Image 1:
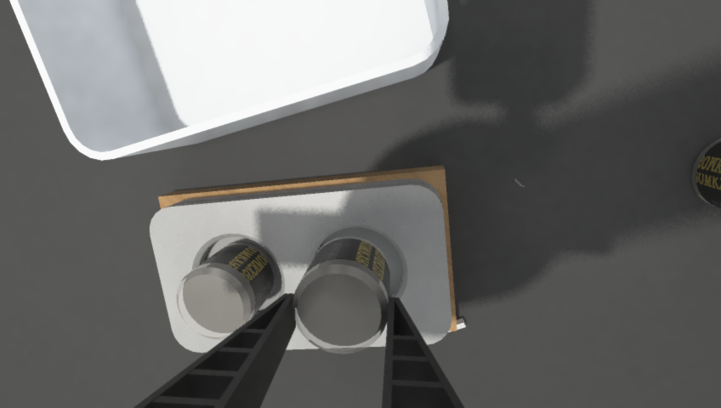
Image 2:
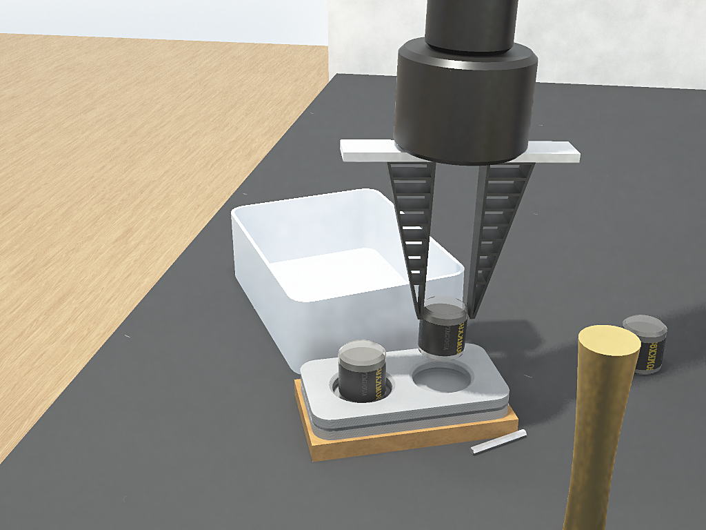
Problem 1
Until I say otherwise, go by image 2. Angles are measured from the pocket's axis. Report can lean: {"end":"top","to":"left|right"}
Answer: {"end":"top","to":"right"}

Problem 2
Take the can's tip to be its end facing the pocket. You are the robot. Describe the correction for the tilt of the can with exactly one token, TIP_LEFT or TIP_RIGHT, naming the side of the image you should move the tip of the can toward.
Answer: TIP_RIGHT

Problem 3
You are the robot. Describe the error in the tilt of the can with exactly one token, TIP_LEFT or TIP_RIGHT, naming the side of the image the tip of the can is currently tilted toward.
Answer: TIP_LEFT

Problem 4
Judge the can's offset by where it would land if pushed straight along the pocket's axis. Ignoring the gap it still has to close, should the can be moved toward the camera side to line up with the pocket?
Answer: Yes

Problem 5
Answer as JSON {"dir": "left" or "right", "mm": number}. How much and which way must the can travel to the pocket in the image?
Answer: {"dir": "right", "mm": 1}

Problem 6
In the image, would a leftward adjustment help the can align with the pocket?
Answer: No

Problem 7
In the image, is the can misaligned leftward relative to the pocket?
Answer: Yes
